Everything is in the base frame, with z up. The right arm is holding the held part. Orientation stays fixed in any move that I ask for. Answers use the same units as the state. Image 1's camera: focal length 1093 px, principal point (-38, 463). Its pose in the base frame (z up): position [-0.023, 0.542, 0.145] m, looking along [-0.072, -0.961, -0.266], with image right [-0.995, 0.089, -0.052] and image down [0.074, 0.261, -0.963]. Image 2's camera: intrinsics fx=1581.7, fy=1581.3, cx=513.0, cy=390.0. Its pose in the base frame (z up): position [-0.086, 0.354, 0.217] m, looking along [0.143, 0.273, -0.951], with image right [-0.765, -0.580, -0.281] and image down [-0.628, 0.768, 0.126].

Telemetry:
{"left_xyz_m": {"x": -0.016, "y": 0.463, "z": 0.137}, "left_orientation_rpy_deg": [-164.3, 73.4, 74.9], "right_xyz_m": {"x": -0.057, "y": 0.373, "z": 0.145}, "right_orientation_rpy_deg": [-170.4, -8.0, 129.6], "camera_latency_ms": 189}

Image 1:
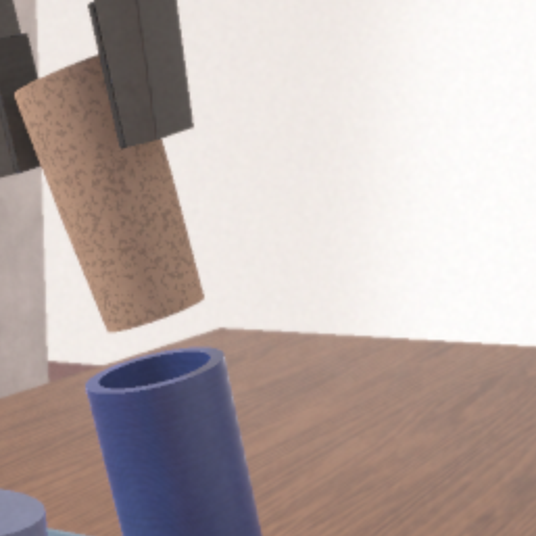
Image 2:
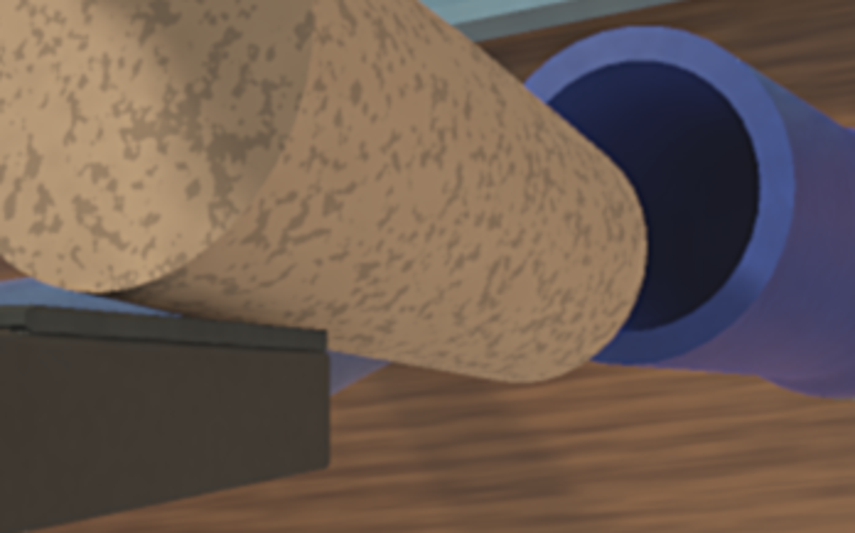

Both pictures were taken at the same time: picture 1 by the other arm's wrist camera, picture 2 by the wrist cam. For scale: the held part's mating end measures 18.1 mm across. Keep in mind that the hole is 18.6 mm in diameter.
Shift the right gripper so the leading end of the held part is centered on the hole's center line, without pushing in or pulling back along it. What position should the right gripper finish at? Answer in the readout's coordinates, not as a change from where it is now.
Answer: {"x": -0.056, "y": 0.367, "z": 0.145}
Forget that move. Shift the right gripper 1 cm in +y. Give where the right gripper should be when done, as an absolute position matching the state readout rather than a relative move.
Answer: {"x": -0.057, "y": 0.383, "z": 0.145}
